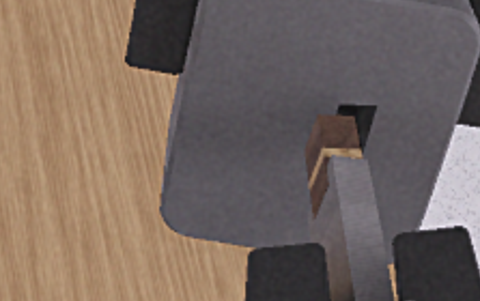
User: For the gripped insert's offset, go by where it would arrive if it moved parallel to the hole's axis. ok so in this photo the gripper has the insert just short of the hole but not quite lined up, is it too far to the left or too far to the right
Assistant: too far to the left
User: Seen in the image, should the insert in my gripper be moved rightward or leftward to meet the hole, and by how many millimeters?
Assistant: Rightward, 3.1 mm
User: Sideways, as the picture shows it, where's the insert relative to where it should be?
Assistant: Too far left
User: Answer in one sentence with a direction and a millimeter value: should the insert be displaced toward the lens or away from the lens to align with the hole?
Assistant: It should be displaced 1.4 mm away from the lens.
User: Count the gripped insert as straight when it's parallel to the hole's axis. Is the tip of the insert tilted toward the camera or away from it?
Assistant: toward
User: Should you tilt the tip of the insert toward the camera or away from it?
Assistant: away
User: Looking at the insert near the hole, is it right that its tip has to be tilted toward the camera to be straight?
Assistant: No
